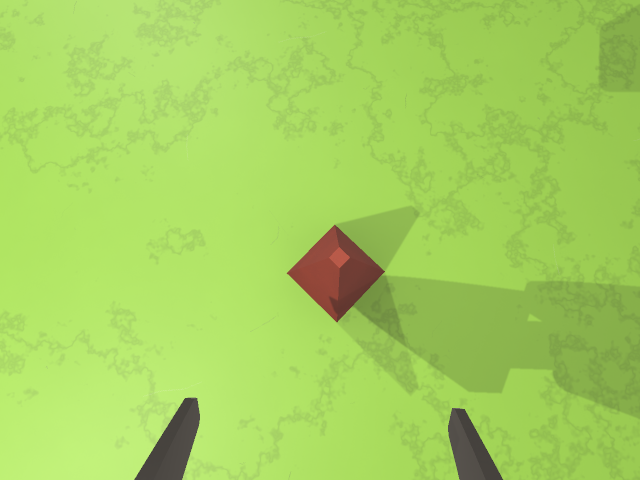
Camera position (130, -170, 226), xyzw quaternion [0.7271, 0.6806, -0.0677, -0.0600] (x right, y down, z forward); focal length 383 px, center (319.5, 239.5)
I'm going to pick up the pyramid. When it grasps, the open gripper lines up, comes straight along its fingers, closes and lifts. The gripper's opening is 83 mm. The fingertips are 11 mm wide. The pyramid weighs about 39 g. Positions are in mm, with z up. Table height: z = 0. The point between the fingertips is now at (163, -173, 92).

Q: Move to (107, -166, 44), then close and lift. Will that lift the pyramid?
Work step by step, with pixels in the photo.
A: Open fingertips: (245, 259) and (419, 264)
Their height above the table: 44 mm
Way in: clear.
The fingers overlap it by 18 mm from their tips.
Width at the pads: 24 mm
Once gripped, the pads press on it about 25° from head-on.
Weight: about 39 g
Center of mass: (336, 268)
The pads can hold that.
Answer: Yes.
